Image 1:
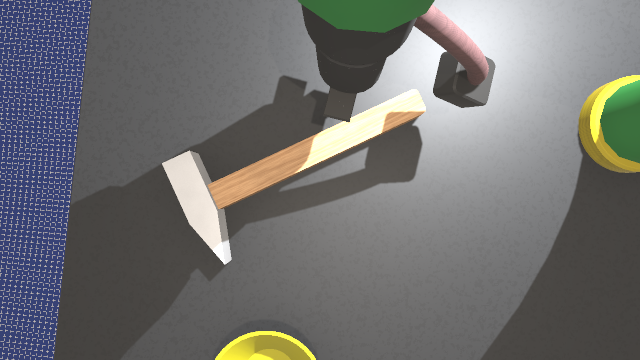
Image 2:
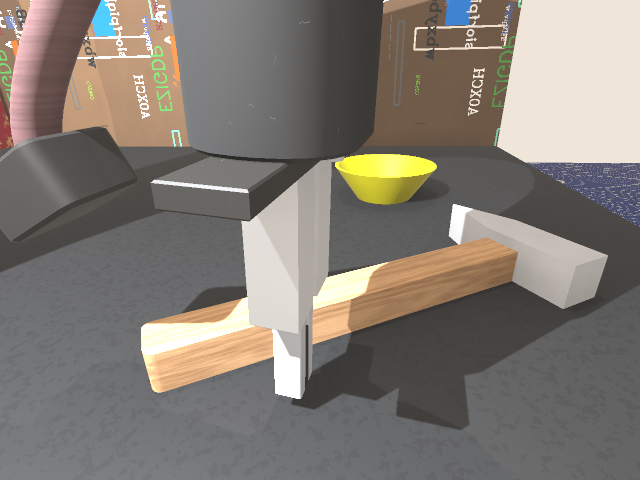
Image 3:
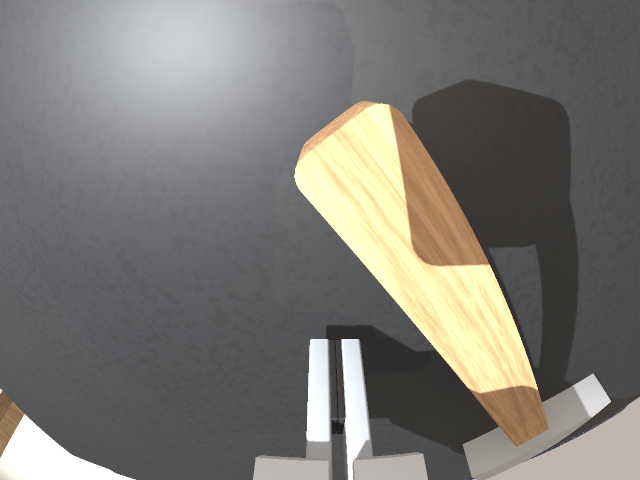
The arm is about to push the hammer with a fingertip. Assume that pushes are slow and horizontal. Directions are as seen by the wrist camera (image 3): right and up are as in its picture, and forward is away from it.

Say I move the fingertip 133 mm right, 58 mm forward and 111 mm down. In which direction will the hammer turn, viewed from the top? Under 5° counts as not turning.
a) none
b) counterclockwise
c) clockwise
b

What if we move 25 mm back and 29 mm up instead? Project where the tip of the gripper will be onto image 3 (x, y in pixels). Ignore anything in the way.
(340, 270)

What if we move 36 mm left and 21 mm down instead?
(232, 399)

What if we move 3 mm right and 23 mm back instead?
(352, 380)

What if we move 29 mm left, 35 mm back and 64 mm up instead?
(209, 107)

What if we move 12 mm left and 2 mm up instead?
(297, 342)
